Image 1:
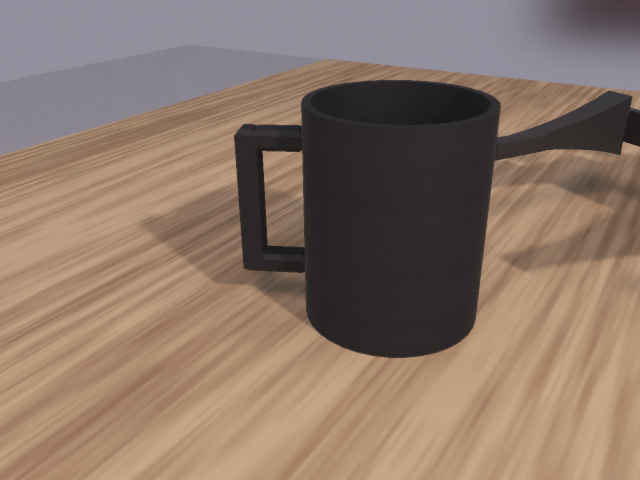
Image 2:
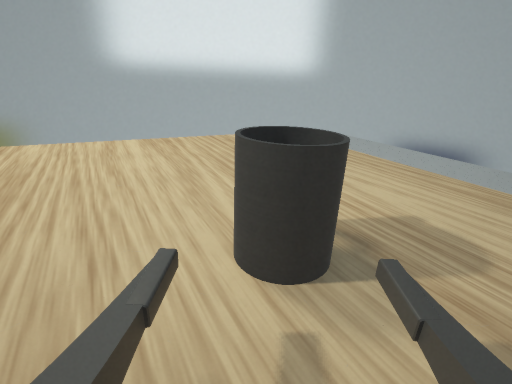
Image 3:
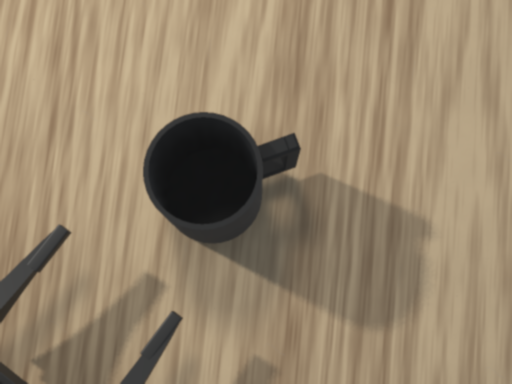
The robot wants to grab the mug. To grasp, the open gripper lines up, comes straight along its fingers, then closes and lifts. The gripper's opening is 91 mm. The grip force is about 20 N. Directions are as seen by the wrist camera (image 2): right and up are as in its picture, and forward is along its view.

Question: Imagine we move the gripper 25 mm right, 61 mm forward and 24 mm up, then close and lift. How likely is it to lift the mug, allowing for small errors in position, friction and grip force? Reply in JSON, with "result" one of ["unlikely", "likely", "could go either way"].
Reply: {"result": "unlikely"}

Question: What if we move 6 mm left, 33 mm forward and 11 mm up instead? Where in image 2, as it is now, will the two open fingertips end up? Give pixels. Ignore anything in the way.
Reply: [183, 225] and [341, 233]
